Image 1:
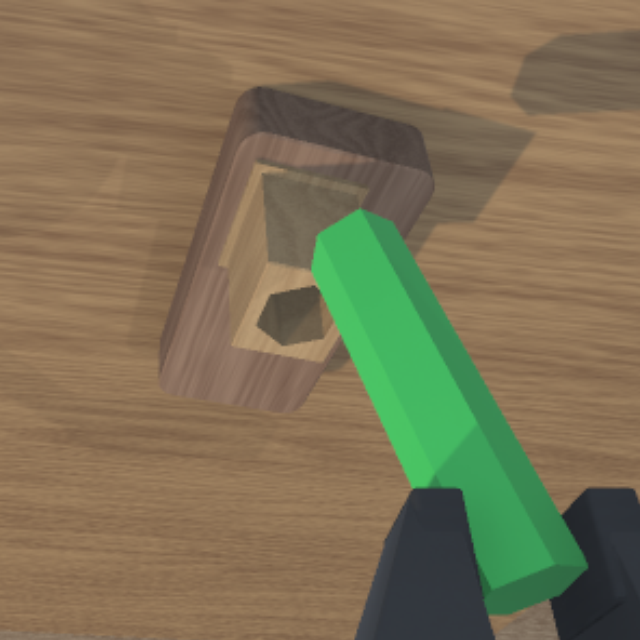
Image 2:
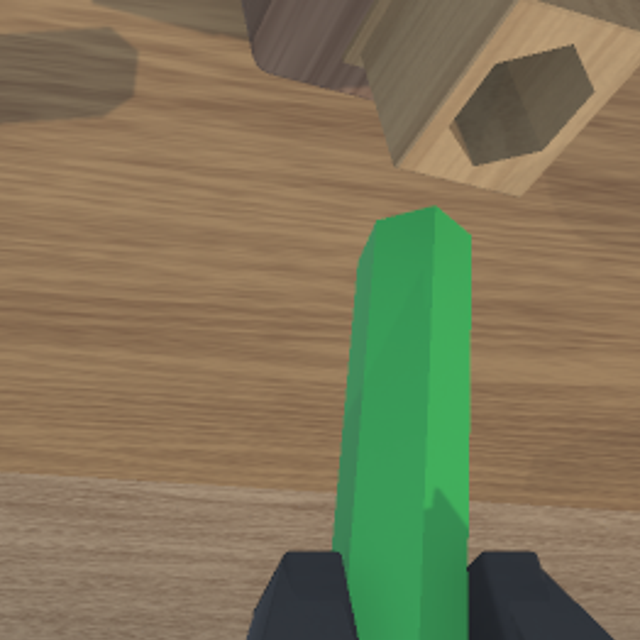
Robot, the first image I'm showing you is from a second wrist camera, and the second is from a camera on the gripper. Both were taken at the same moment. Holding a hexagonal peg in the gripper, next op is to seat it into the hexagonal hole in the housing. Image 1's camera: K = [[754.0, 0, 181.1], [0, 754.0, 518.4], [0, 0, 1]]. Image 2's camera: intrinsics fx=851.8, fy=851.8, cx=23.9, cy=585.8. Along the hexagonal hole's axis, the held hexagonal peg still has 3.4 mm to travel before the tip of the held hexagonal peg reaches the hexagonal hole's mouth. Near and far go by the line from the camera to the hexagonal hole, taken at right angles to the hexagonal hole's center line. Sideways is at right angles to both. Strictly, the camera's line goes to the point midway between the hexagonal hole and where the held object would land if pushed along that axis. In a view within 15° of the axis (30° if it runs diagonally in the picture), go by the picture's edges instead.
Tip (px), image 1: (351, 246)
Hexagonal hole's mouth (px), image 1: (298, 317)
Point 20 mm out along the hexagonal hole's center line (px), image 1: (304, 386)
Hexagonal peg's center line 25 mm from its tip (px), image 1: (398, 338)
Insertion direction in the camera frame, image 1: [0.01, -0.87, 0.50]
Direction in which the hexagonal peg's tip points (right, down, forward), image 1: [-0.23, -0.84, 0.49]
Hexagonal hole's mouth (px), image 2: (520, 109)
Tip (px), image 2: (412, 249)
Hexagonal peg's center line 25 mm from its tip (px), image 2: (406, 363)
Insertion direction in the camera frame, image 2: [-0.01, -0.90, 0.44]
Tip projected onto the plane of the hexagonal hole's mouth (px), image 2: (408, 234)
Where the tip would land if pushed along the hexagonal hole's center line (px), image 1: (349, 235)
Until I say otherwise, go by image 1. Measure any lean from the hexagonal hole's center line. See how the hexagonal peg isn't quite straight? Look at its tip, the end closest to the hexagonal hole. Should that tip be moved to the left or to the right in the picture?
Right
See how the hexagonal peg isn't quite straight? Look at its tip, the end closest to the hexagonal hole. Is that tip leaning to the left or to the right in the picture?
Left
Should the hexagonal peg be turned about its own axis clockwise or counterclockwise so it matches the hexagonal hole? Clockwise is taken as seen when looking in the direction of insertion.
Clockwise
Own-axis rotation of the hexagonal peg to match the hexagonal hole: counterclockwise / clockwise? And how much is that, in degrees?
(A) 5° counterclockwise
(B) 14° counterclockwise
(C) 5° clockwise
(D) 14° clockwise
D
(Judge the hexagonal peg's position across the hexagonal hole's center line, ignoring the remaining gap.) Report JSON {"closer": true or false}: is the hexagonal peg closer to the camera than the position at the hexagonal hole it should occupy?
{"closer": true}
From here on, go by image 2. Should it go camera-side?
Yes.
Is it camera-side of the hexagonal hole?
No.
